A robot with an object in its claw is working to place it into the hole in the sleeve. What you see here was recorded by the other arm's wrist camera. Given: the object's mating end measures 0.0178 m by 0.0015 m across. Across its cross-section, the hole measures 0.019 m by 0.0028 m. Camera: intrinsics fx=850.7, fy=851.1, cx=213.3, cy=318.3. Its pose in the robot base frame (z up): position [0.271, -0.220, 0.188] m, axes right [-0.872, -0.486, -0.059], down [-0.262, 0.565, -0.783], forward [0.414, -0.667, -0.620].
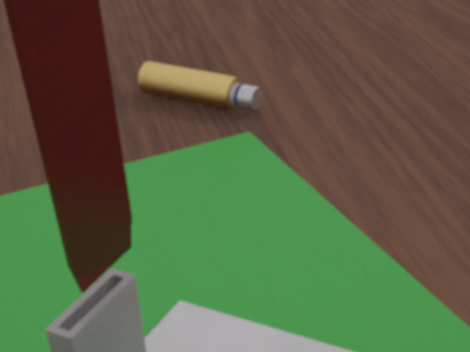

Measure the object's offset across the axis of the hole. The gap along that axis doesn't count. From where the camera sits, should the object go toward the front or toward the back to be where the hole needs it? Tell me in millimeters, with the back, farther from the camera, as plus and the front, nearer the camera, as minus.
-5 mm
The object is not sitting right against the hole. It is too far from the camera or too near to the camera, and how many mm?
Too far from the camera, by 5 mm.
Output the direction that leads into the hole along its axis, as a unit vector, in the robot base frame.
[0.00, 0.00, -1.00]
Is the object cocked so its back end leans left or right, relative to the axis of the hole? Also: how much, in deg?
left, 1.2 deg
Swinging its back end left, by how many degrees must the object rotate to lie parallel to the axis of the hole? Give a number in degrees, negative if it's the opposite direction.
-1.2
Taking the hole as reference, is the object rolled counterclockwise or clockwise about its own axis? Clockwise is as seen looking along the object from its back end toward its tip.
clockwise
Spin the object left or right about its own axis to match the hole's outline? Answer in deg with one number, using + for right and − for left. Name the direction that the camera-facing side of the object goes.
+6.0
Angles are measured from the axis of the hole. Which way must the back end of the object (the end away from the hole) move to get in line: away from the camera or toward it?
Away from the camera
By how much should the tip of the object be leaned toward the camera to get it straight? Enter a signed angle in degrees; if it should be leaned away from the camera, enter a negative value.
10.5°
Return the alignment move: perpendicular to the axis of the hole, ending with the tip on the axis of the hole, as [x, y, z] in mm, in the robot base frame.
[-0.3, 6.3, 0.0]
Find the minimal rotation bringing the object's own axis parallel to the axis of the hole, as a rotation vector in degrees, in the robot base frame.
[9, 6, 0]
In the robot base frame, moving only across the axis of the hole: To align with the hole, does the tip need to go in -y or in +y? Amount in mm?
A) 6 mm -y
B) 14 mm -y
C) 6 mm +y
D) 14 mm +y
C
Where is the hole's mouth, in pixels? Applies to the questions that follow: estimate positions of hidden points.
(92, 301)
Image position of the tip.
(106, 269)
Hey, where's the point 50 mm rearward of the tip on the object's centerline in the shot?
(62, 46)
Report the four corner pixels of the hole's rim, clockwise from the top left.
(57, 327), (113, 274), (124, 277), (69, 330)
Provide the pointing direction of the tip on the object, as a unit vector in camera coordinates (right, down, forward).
[0.04, 0.66, 0.75]
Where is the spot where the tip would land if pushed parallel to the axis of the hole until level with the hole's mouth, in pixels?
(108, 284)
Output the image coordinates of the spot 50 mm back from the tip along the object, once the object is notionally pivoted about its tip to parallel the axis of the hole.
(64, 21)
